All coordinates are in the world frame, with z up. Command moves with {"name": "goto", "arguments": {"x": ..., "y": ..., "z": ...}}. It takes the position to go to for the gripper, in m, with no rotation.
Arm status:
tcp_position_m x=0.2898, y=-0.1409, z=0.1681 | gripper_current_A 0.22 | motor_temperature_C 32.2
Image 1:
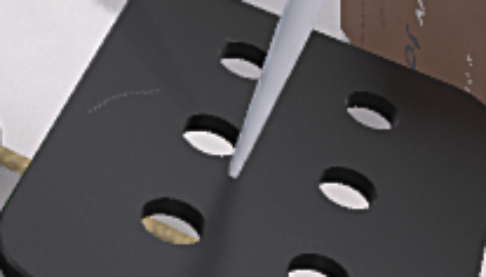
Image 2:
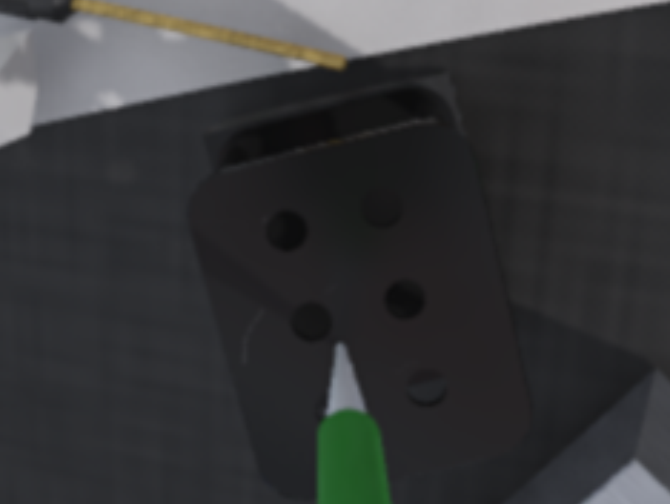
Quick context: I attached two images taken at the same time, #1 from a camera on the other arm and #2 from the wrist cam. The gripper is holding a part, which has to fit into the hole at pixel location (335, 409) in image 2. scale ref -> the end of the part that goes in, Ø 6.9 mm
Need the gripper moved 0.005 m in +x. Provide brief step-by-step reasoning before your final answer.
Now at x=0.2898, y=-0.1409, z=0.1681
Move by x=0.0050, y=0.0000, z=0.0000
x: 0.2898 + 0.0050 = 0.2948
y: -0.1409 + 0.0000 = -0.1409
z: 0.1681 + 0.0000 = 0.1681
Final answer: {"name": "goto", "arguments": {"x": 0.2948, "y": -0.1409, "z": 0.1681}}
